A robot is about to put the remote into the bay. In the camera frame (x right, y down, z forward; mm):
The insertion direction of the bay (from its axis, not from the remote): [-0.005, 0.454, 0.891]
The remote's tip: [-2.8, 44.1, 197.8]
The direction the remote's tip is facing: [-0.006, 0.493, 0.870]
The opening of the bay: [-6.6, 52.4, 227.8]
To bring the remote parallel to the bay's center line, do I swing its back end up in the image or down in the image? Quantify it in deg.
down, 2°
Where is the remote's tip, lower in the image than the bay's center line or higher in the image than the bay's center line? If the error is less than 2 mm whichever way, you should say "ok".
lower
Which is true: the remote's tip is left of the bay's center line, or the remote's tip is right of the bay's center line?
right
